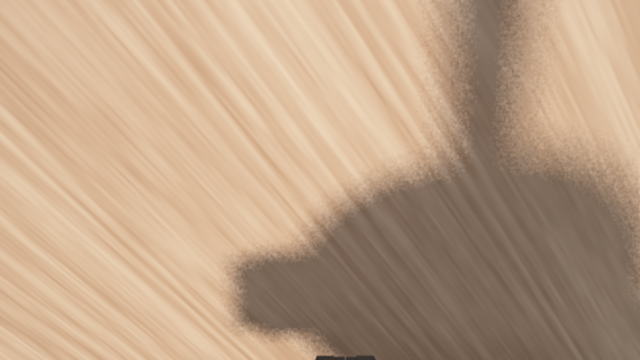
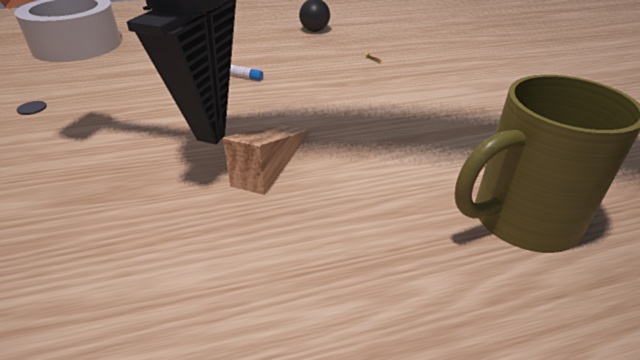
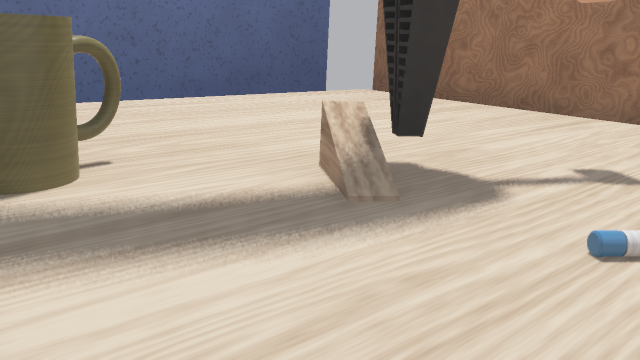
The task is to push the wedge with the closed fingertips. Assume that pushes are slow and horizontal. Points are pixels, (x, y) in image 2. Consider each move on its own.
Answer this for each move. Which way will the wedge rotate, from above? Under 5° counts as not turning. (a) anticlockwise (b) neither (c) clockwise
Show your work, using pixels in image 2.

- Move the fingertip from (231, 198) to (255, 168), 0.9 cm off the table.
Center of mass: (264, 151)
The line of the push goes through the center of mass.
That leaves almost no lever to turn it.
Answer: b

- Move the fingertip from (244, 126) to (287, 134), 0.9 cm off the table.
Center of mass: (264, 151)
Looking along the push, its line passes 3.6 cm left of the center of mass.
Pushing on the left turns it clockwise.
Answer: c

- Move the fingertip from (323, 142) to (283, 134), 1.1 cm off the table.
Center of mass: (264, 151)
Looking along the push, its line passes 3.3 cm right of the center of mass.
Pushing on the right turns it counterclockwise.
Answer: a

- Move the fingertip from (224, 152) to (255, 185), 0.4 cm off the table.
Center of mass: (264, 151)
Looking along the push, its line passes 2.1 cm right of the center of mass.
Pushing on the right turns it counterclockwise.
Answer: a

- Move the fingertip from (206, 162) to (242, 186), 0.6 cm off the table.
Center of mass: (264, 151)
Looking along the push, its line passes 3.3 cm right of the center of mass.
Pushing on the right turns it counterclockwise.
Answer: a

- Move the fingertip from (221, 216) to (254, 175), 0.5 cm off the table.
Center of mass: (264, 151)
The line of the push goes through the center of mass.
That leaves almost no lever to turn it.
Answer: b
